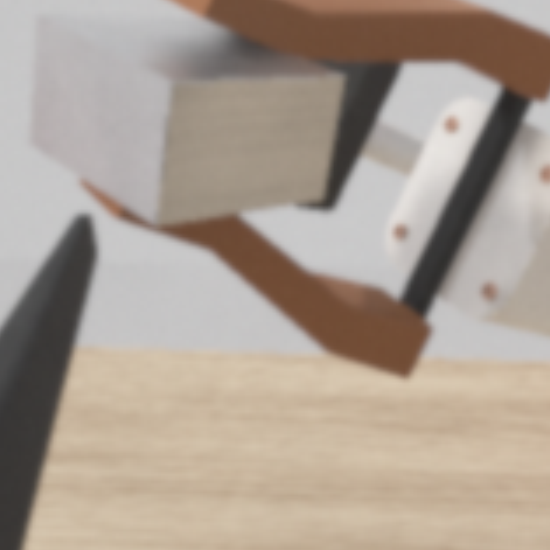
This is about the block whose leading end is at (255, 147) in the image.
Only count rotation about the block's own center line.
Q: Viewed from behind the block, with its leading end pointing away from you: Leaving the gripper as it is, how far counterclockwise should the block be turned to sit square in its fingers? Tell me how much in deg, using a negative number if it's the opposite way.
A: +17.7

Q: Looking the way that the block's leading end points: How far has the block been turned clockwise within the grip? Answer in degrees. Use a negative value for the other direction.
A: +17.7

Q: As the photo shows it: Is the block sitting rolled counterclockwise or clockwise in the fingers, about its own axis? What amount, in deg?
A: 17.7° counterclockwise

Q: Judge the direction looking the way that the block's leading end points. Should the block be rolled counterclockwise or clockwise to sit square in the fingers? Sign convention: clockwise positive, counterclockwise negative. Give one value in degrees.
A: -17.7
